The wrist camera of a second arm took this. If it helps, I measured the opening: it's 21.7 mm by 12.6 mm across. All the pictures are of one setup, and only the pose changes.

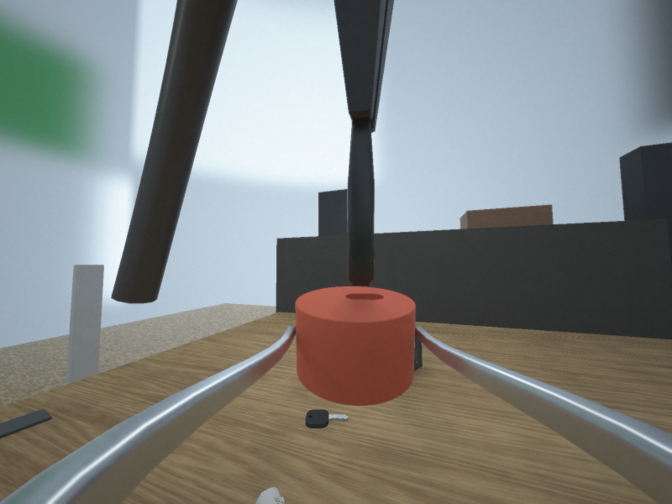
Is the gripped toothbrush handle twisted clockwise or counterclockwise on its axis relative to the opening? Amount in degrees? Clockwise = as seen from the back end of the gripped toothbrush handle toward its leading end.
0°

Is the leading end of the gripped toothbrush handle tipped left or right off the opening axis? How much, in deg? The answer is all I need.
0°

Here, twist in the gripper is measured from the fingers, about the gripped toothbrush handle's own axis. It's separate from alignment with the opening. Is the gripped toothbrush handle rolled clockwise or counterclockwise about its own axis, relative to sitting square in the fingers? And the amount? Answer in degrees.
12° counterclockwise

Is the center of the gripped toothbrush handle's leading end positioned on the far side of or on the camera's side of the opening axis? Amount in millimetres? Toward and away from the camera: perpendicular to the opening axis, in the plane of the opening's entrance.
0.9 mm to the camera's side

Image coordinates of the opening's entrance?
(364, 296)

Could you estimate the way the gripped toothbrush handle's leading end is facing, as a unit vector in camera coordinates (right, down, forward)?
[0.01, 1.00, 0.08]

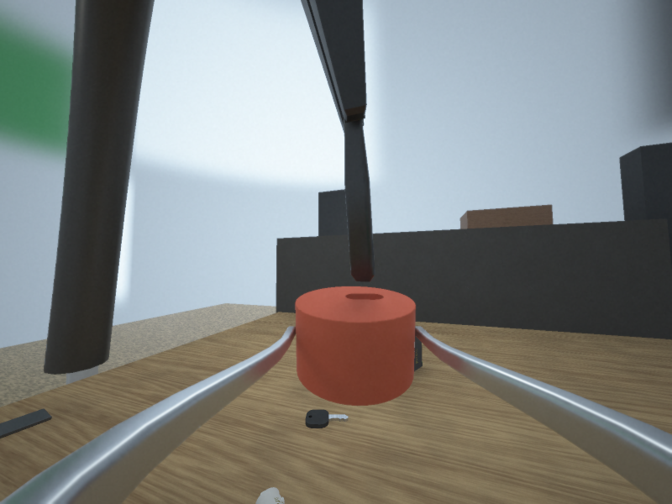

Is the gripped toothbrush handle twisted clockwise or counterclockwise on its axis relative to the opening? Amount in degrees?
28° clockwise

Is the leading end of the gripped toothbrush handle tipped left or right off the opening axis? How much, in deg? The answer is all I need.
4° right

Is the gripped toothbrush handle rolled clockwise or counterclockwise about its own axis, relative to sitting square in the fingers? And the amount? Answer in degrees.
28° clockwise

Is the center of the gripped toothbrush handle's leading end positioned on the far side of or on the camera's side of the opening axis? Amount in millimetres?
3.3 mm to the far side

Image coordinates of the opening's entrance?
(364, 296)

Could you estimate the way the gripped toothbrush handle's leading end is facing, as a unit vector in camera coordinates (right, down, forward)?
[0.08, 0.99, 0.12]

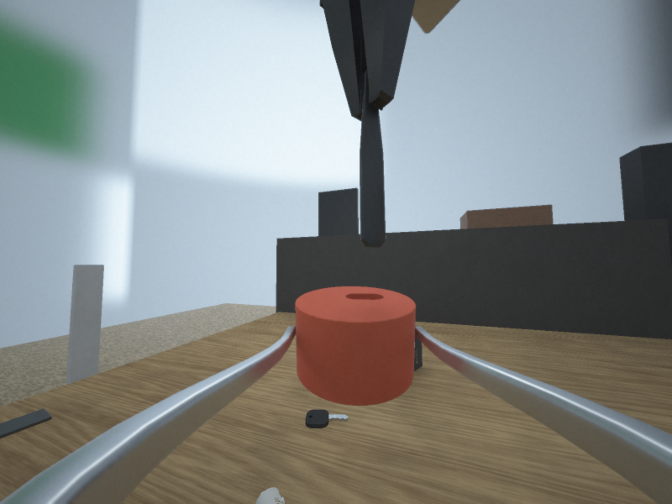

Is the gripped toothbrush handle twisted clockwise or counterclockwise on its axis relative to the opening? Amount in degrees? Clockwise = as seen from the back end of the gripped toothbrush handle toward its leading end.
9° counterclockwise

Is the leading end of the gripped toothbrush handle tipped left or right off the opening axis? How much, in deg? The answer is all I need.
1° right

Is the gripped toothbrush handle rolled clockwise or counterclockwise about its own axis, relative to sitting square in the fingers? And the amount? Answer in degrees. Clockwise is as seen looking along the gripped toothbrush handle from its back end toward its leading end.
28° clockwise

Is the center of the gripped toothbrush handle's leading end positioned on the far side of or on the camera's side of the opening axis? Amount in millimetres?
2.8 mm to the far side

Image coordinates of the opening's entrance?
(364, 296)

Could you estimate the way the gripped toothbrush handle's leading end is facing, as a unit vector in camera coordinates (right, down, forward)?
[0.00, 0.99, -0.14]

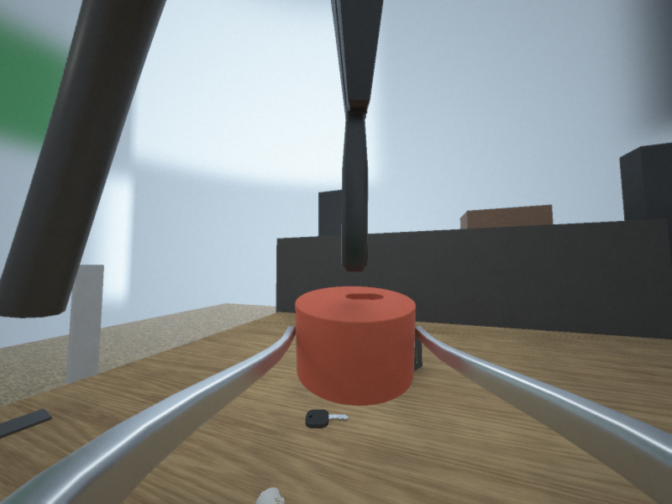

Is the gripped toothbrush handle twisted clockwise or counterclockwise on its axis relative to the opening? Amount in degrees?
2° counterclockwise

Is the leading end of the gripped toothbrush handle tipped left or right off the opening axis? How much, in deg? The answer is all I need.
0°

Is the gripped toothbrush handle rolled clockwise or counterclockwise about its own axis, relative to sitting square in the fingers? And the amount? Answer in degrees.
0°

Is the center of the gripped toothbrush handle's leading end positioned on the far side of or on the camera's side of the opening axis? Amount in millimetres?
0.7 mm to the camera's side

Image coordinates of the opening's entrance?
(364, 296)

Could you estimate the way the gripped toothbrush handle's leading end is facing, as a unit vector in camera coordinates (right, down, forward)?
[0.00, 1.00, 0.03]

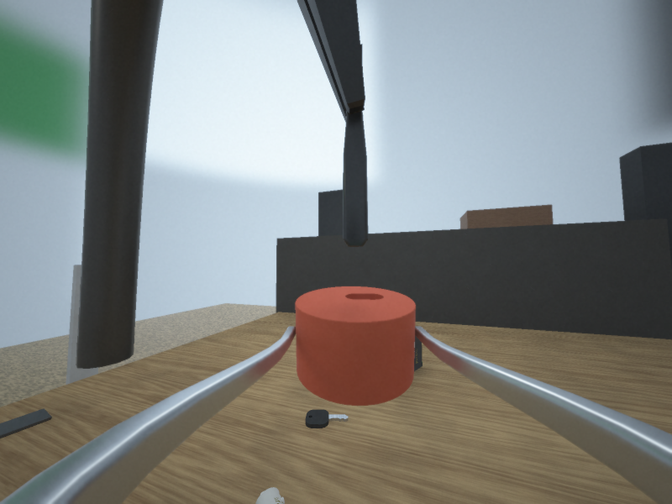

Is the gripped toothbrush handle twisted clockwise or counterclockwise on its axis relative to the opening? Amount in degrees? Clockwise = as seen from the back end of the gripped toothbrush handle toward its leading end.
3° clockwise

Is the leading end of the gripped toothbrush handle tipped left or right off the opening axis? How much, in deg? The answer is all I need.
1° right

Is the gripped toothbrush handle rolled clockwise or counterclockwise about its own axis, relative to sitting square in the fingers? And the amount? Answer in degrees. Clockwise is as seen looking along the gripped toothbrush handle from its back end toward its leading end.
3° clockwise

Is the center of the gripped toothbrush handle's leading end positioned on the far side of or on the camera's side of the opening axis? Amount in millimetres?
2.8 mm to the far side

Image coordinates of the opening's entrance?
(364, 296)

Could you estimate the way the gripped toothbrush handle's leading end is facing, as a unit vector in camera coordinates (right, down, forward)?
[-0.01, 0.98, -0.18]

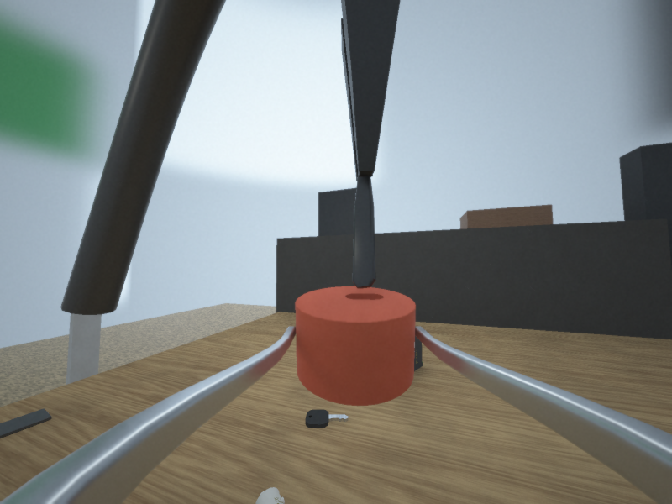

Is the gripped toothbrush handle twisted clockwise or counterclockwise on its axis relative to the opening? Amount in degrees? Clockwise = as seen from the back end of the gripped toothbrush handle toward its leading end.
29° clockwise

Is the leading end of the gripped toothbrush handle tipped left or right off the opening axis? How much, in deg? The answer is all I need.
0°

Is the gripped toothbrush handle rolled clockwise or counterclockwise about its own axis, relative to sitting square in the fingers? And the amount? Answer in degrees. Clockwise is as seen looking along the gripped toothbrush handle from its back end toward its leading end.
29° clockwise

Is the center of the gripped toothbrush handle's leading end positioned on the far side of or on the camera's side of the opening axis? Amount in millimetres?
5.6 mm to the far side

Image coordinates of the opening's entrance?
(364, 296)

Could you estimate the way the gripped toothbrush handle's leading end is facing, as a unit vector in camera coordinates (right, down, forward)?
[-0.05, 0.90, -0.44]

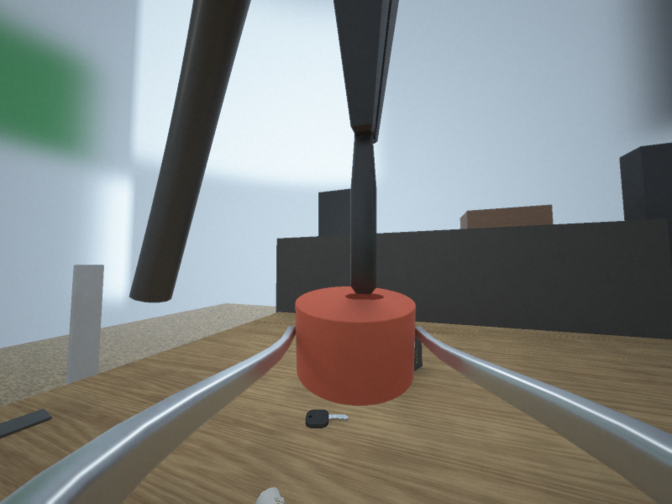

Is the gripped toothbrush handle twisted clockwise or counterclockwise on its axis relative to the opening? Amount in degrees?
14° clockwise

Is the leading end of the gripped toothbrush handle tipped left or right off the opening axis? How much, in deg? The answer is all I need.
0°

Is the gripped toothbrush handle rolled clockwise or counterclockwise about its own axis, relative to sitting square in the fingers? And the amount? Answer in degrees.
0°

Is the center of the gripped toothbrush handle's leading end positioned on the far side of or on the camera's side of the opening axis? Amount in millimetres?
2.5 mm to the camera's side

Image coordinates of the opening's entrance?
(364, 296)

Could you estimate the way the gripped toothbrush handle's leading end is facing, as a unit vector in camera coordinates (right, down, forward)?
[0.00, 1.00, 0.02]

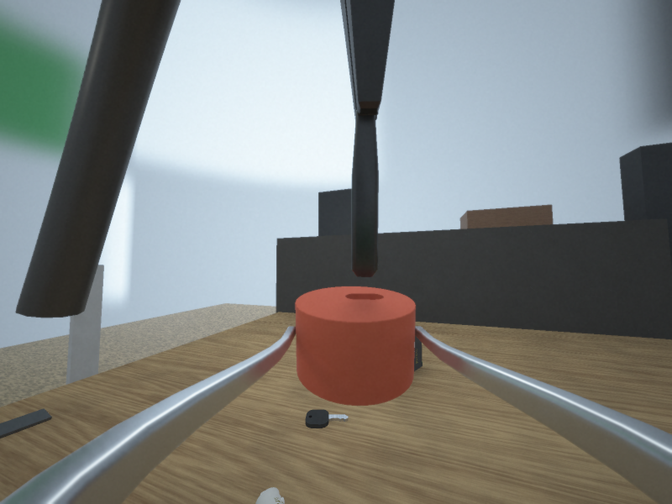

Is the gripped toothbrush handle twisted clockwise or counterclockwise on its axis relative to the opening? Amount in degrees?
0°

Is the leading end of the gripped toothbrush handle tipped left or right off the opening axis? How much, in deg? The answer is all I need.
0°

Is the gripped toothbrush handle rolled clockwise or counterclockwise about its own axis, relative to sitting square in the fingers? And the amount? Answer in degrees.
0°

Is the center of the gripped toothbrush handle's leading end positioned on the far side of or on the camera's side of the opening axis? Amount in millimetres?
0.0 mm

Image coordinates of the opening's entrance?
(364, 296)

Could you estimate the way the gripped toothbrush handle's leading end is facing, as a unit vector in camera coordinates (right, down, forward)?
[0.00, 1.00, 0.08]
